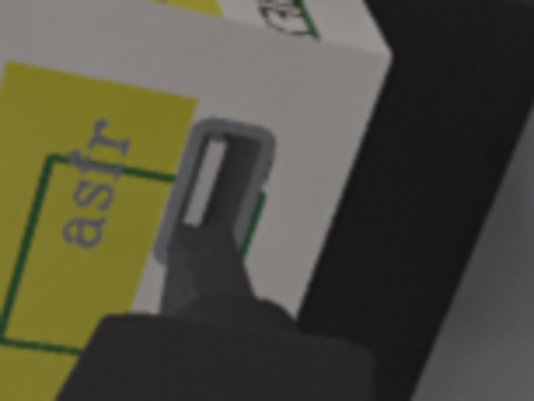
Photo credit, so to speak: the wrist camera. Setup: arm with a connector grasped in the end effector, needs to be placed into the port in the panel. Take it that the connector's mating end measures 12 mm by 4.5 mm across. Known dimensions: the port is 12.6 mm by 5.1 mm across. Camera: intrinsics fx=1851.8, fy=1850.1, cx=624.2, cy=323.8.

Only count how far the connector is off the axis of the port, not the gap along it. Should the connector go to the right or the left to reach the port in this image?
The right
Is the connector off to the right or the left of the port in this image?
The left
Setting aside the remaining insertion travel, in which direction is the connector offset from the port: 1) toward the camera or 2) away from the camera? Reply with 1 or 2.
1
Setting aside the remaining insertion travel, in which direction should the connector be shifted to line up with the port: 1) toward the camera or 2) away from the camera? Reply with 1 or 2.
2
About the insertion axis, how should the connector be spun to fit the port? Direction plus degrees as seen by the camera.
CW 7.4°
